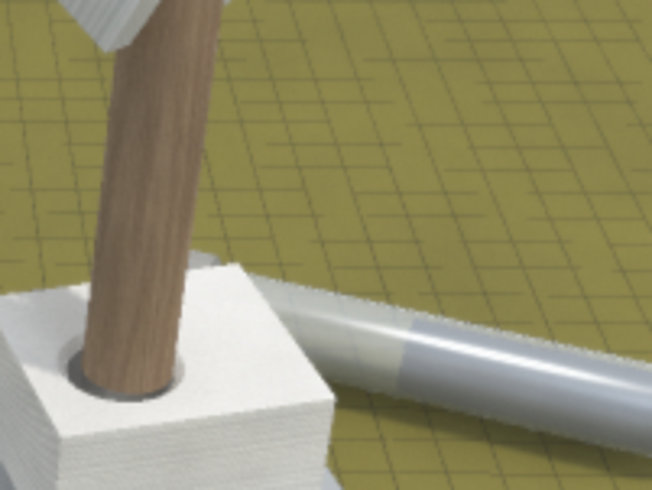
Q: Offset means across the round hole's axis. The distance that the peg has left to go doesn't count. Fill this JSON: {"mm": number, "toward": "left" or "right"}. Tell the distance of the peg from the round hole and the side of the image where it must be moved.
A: {"mm": 1, "toward": "left"}
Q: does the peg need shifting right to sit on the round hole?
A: no
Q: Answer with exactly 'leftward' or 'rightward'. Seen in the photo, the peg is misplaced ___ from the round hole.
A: rightward
